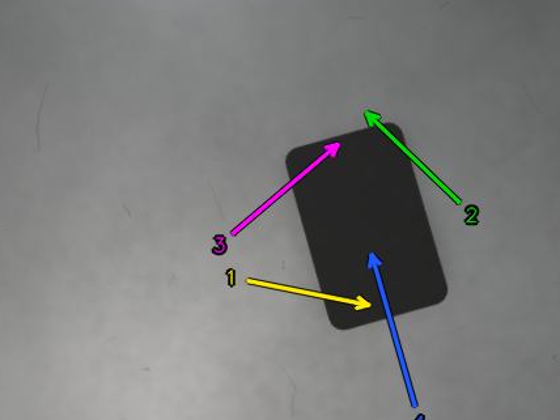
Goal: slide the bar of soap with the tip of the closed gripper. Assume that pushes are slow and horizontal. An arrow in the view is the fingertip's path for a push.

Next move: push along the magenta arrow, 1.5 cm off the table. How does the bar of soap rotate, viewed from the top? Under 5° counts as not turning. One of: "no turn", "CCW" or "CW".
CW
